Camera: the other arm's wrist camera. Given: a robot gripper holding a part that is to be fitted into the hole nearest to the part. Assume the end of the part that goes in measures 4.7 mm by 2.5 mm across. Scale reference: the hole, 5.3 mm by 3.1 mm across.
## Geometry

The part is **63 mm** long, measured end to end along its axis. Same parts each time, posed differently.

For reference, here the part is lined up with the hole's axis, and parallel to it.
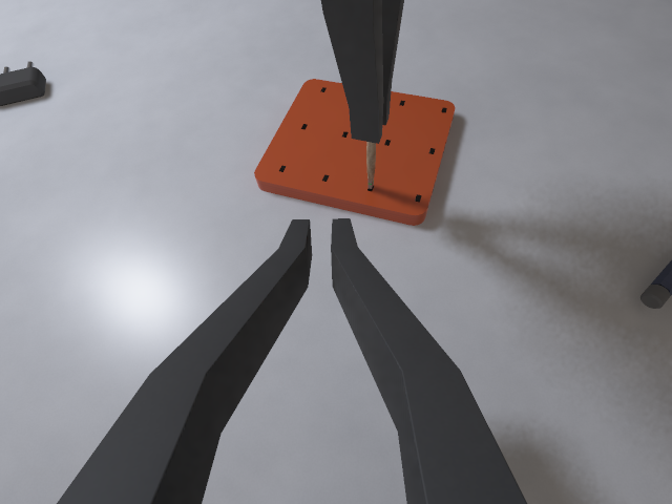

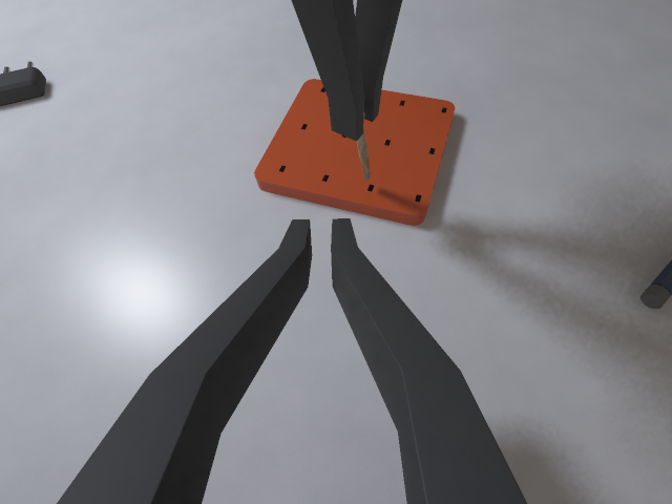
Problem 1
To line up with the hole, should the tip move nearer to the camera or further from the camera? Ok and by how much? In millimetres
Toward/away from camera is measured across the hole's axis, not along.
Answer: nearer, 0.6 mm
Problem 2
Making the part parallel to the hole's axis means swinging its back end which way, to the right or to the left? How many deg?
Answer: right, 6°
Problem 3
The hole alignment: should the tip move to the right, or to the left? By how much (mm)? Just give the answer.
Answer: right, 1.8 mm
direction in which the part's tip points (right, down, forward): [0.17, 0.46, 0.87]
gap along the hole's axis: 8.9 mm

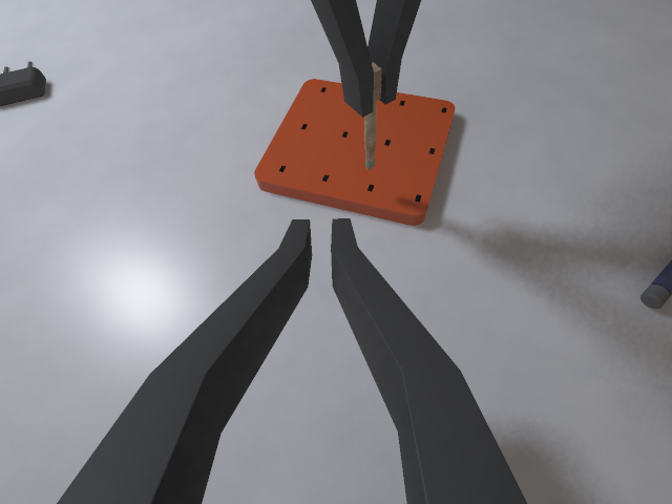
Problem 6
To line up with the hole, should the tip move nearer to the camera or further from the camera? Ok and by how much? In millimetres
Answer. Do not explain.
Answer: further, 1.7 mm
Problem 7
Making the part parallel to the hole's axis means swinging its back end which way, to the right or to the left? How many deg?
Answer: 0°
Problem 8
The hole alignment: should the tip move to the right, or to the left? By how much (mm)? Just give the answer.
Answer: right, 0.6 mm
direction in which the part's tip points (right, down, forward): [0.06, 0.52, 0.85]
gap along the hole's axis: 20.3 mm

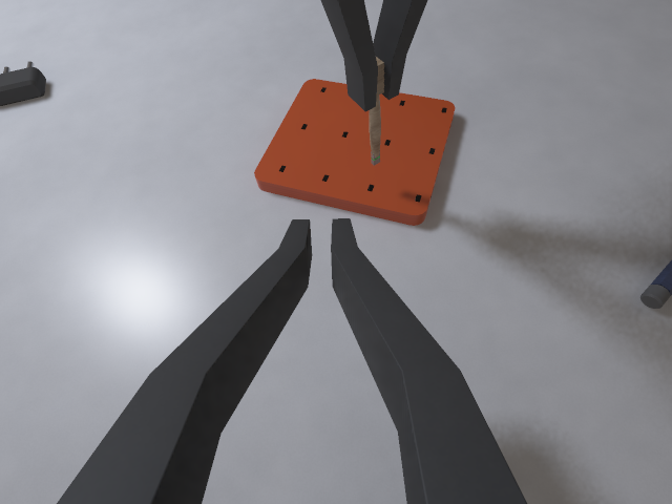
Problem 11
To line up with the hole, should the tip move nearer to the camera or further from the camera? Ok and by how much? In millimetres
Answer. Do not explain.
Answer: nearer, 2.2 mm
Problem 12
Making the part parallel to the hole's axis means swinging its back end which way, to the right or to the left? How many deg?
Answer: right, 2°
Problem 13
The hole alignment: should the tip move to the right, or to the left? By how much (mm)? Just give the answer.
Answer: left, 2.7 mm
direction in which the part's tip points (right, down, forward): [0.09, 0.53, 0.84]
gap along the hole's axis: 19.8 mm

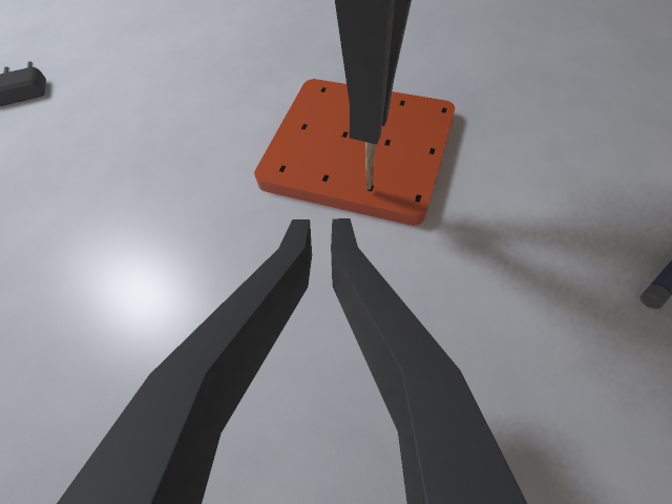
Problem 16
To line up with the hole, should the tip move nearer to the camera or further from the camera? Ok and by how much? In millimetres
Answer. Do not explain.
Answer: further, 2.8 mm
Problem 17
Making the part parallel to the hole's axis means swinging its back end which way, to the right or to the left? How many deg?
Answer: 0°
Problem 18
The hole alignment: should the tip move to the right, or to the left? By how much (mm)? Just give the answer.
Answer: right, 0.7 mm
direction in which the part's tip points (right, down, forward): [0.06, 0.52, 0.85]
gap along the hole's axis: 4.6 mm

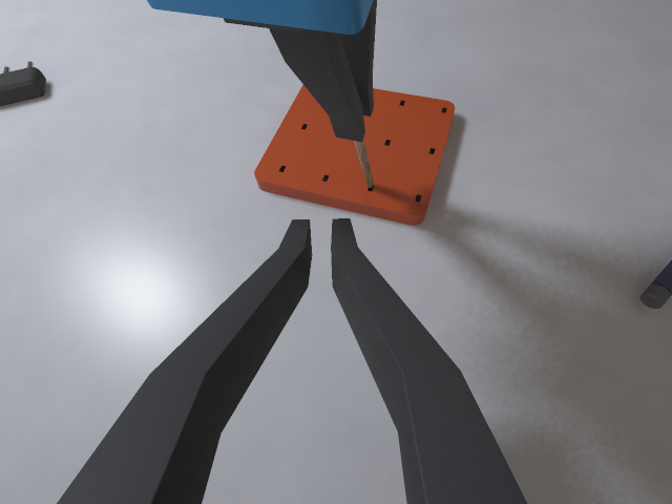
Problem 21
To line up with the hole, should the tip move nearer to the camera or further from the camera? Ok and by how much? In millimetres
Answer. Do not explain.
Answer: nearer, 1.2 mm
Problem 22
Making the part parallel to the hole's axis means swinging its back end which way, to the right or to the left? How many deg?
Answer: right, 11°
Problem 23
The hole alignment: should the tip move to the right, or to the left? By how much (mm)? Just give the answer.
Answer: left, 0.1 mm
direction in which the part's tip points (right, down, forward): [0.25, 0.55, 0.80]
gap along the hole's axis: 1.7 mm

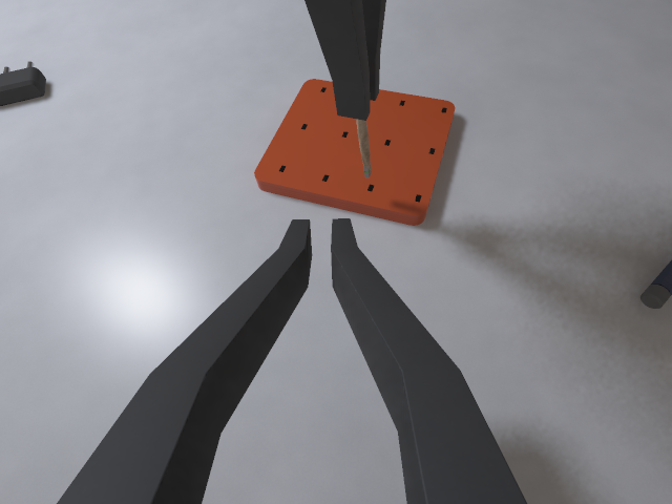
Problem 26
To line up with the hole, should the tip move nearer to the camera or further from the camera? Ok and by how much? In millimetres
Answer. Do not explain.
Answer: further, 5.6 mm
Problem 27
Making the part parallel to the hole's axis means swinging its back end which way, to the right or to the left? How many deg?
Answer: right, 6°
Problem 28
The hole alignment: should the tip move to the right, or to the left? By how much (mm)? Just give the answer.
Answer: right, 1.5 mm
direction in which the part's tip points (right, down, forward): [0.15, 0.60, 0.78]
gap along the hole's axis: 17.9 mm

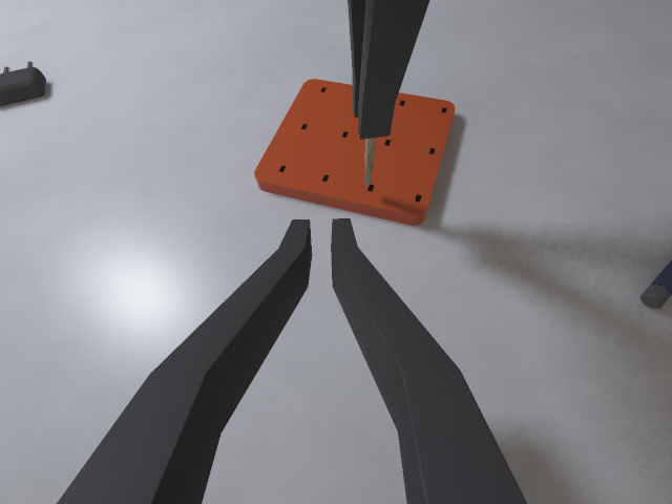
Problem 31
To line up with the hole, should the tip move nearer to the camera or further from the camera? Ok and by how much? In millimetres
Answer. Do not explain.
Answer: further, 5.6 mm
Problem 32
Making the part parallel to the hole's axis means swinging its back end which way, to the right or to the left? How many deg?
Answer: left, 2°
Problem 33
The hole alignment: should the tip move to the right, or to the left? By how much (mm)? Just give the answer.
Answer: right, 1.7 mm
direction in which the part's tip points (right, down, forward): [0.02, 0.51, 0.86]
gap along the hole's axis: 11.3 mm
